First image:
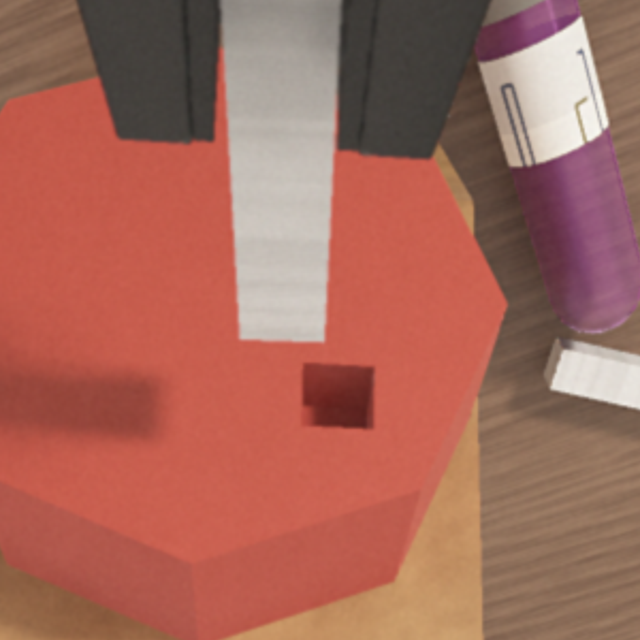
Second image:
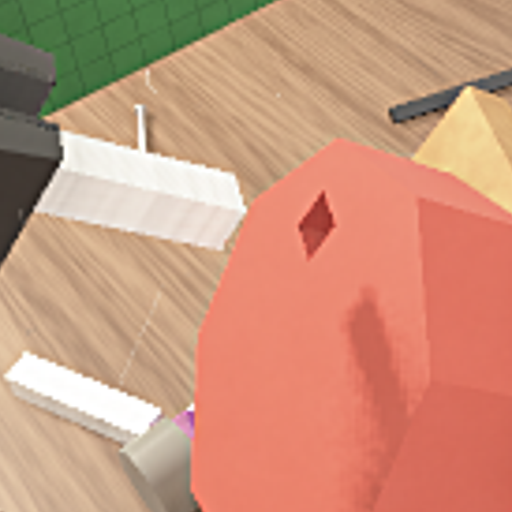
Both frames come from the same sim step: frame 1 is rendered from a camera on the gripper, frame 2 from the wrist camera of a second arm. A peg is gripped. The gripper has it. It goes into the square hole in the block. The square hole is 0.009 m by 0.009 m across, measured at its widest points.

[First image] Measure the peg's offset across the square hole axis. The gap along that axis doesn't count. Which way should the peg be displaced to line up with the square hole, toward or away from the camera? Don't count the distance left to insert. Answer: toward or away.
away
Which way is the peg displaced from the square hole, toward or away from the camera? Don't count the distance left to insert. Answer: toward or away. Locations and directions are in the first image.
toward
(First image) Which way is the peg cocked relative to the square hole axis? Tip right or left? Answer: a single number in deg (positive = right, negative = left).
2
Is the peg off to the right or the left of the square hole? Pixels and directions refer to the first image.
It's off to the left.
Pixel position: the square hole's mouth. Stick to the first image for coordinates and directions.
[338, 395]
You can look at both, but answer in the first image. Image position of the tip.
[283, 306]
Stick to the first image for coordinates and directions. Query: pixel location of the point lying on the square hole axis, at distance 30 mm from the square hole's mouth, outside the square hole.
[362, 220]
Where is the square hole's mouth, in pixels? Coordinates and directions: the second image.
[316, 225]
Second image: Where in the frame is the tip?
[227, 212]
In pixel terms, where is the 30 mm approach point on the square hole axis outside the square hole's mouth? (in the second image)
[160, 183]
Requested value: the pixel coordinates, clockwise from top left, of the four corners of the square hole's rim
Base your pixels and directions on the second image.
[323, 189], [335, 225], [309, 261], [297, 225]
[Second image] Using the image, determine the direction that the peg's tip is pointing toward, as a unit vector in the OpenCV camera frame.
[0.79, 0.26, 0.55]
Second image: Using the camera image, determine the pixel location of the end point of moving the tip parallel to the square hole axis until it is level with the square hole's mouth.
[337, 240]
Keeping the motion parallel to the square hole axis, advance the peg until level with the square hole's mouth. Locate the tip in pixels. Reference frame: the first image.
[277, 418]
